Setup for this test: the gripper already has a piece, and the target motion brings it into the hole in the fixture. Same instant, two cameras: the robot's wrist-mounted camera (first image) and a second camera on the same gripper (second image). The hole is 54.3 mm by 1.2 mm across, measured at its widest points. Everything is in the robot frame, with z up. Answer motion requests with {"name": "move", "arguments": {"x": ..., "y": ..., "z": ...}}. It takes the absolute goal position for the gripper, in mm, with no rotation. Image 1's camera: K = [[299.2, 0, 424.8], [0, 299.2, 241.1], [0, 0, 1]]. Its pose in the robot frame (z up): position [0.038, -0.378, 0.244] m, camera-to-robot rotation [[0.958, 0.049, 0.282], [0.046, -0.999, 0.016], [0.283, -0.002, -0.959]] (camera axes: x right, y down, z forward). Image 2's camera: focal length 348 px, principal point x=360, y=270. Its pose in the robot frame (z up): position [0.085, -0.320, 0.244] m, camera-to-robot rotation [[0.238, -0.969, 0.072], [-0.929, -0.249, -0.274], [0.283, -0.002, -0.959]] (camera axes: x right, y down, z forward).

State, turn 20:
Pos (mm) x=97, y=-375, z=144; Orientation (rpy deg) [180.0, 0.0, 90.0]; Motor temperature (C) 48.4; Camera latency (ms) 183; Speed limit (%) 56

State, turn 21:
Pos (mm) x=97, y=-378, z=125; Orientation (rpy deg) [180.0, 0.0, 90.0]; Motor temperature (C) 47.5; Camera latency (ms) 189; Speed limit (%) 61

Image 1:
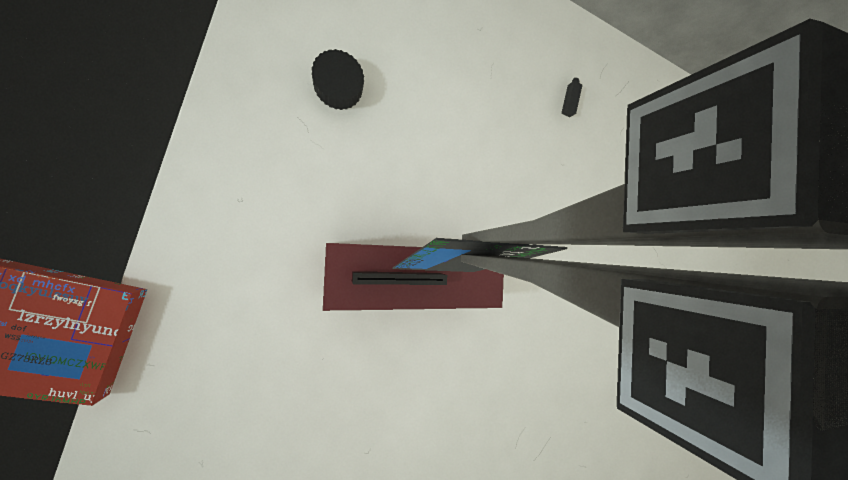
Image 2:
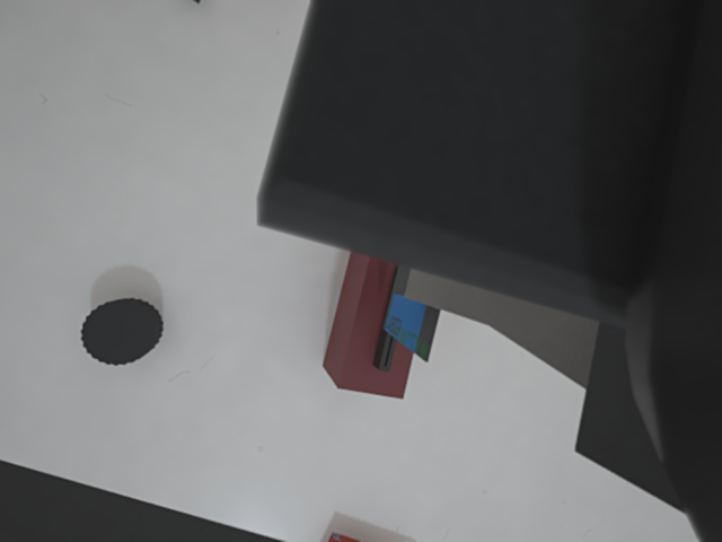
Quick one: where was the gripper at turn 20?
x=97, y=-375, z=144
